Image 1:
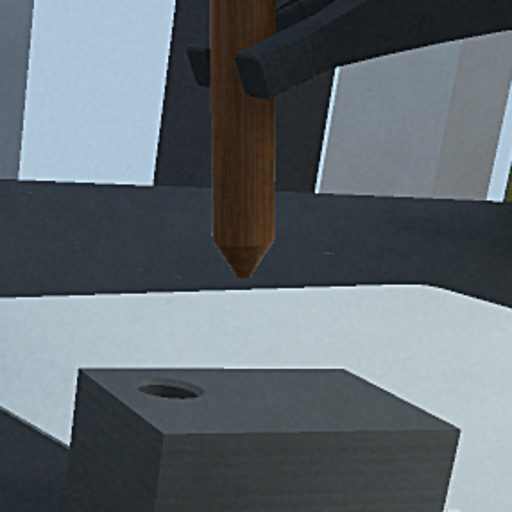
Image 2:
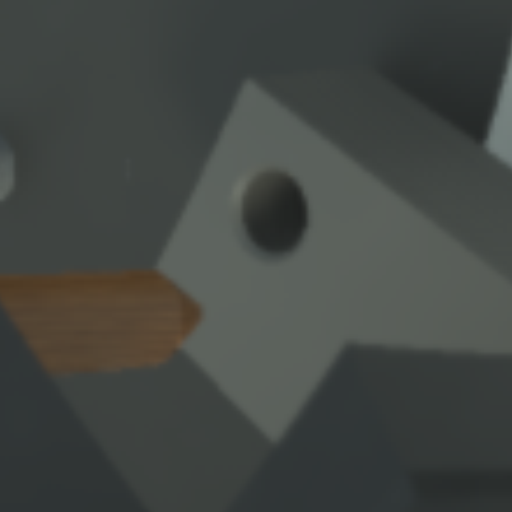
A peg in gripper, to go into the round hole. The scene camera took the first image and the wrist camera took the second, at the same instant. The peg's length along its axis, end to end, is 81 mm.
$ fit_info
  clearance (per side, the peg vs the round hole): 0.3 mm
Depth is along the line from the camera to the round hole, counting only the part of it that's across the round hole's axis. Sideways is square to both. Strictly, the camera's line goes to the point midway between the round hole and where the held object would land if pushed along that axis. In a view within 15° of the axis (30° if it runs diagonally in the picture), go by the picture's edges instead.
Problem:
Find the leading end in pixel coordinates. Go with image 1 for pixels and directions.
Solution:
(243, 276)

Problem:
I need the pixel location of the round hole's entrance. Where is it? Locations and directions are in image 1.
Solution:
(167, 388)

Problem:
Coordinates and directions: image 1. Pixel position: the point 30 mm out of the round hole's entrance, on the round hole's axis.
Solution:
(186, 248)

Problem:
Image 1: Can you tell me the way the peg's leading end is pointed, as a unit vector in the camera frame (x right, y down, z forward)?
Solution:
[0.07, 0.92, 0.39]

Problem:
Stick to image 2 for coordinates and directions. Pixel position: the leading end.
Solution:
(196, 313)

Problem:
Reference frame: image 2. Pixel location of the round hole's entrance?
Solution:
(268, 213)

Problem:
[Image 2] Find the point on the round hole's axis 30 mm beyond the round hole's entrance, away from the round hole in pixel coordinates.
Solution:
(126, 243)

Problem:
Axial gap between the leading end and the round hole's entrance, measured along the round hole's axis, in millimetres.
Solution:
25.2 mm

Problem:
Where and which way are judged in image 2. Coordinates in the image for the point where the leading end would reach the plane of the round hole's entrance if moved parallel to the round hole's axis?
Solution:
(311, 278)

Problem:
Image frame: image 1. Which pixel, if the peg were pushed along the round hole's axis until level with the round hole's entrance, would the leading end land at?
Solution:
(226, 392)

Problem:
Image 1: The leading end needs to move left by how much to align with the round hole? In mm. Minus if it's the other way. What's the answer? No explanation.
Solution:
12.5

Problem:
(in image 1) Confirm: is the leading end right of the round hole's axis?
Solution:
Yes

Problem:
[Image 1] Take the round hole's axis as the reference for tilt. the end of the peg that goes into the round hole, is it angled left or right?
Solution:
right

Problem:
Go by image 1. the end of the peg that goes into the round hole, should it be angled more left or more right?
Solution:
left

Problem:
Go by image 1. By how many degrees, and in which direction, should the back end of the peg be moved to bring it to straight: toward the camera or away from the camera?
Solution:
3°, away from the camera

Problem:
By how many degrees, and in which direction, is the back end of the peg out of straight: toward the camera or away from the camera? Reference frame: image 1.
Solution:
3°, toward the camera

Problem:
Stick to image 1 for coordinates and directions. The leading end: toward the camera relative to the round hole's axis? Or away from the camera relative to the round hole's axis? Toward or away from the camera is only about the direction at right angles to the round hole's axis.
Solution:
Away

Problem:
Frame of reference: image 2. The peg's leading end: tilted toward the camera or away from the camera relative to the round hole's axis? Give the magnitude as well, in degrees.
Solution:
Toward, 5°
